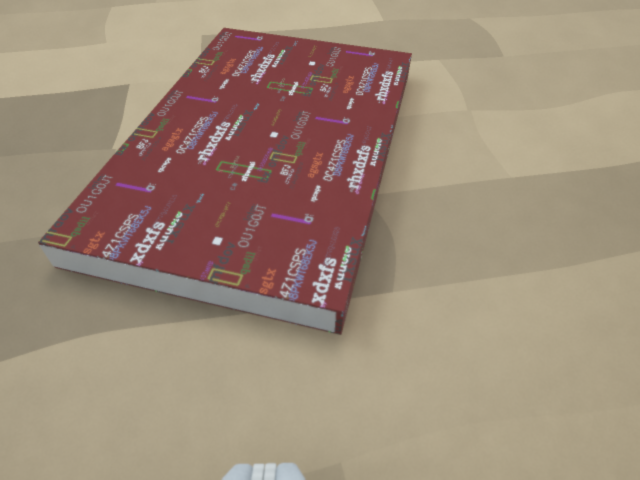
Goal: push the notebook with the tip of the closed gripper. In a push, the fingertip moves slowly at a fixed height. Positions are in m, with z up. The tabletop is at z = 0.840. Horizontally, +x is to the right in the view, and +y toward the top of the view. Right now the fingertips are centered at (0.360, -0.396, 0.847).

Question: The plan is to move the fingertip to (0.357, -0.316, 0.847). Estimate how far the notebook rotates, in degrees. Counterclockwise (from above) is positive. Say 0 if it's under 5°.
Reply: 0
